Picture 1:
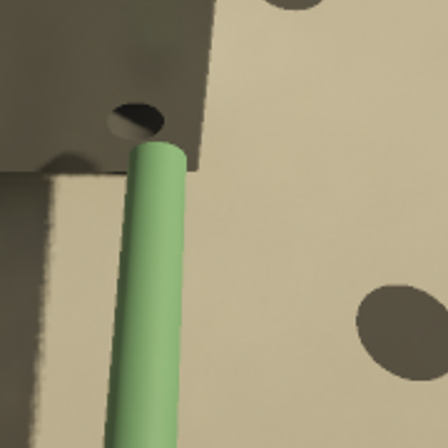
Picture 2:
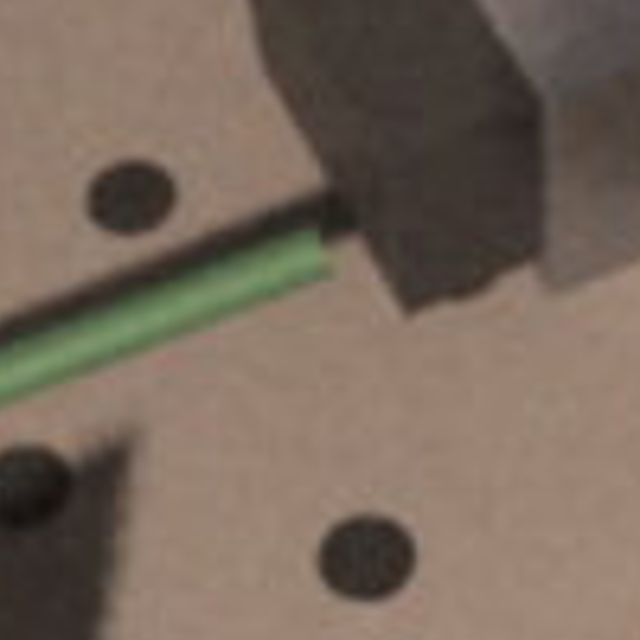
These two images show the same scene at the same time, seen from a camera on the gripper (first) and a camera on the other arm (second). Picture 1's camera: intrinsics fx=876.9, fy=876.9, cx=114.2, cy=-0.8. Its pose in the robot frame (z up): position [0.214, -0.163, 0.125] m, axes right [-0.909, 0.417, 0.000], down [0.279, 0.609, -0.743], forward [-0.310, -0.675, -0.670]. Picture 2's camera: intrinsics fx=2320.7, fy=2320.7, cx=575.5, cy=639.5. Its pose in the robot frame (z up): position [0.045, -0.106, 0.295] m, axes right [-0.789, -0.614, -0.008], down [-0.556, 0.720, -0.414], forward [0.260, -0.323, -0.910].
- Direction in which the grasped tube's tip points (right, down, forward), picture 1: [0.08, -0.72, 0.69]
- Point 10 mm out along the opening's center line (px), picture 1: [137, 183]
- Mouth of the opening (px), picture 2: [369, 222]
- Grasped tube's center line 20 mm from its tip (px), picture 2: [182, 305]
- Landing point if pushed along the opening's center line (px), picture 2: [376, 226]
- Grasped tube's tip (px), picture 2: [323, 249]
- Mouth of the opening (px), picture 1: [135, 121]
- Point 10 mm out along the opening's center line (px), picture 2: [302, 251]
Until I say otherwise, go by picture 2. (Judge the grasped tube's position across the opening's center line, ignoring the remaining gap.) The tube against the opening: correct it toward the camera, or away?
away
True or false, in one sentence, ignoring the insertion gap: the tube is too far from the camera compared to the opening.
False, it is not too far from the camera.
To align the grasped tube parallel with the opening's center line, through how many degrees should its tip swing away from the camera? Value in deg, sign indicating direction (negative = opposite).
6
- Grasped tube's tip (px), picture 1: [157, 158]
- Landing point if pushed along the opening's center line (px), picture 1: [155, 111]
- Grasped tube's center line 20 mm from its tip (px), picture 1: [148, 312]
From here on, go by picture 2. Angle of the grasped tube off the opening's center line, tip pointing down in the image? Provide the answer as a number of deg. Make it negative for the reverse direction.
2
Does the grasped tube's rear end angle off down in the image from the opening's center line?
No
